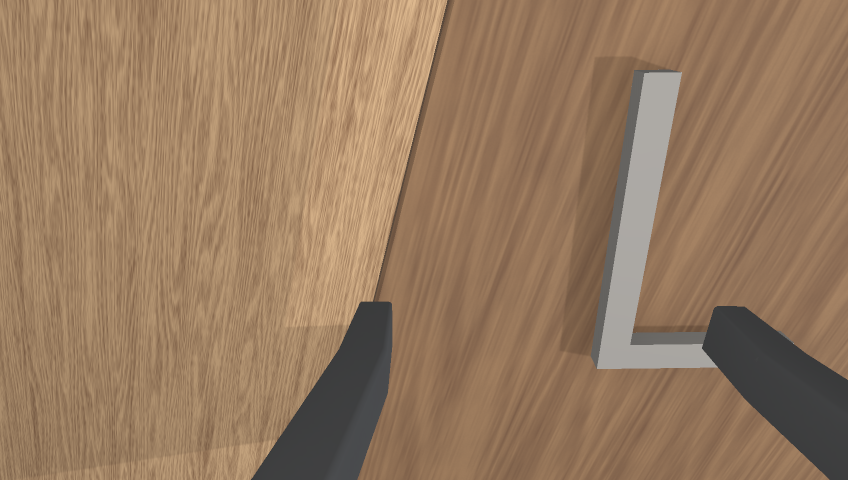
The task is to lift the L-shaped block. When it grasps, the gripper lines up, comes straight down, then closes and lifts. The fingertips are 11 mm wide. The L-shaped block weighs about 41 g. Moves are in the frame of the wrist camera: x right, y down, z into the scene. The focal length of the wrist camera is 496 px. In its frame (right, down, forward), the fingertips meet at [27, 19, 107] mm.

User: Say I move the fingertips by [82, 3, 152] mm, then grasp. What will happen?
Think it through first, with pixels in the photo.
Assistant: Open fingertips: [568, 279] and [698, 281]
Their height above the table: 8 mm
Way in: clear.
The fingers overlap it by 3 mm from their tips.
Width at the pads: 15 mm
Once gripped, the pads press on it head-on.
Weight: about 41 g
Center of mass: [658, 279], 19 mm horizontally from the middle of where it's gripped
The pads can hold that.
Answer: It's held firmly, and lifts cleanly.

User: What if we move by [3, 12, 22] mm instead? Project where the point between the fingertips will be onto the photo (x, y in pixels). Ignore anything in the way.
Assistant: [540, 359]

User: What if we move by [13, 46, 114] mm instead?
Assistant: [514, 384]

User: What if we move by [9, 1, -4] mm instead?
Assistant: [598, 336]
